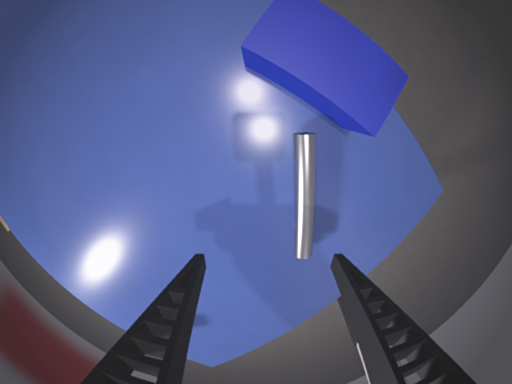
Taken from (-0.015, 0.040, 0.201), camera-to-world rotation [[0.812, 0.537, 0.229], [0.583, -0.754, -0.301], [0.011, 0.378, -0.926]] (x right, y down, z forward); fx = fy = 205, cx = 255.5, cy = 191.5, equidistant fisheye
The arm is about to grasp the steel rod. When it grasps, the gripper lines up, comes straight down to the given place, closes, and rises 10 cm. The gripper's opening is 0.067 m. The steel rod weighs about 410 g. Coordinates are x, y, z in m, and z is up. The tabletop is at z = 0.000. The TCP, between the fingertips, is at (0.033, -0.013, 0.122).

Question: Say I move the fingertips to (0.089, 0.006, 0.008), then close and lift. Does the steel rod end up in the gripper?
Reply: Yes.
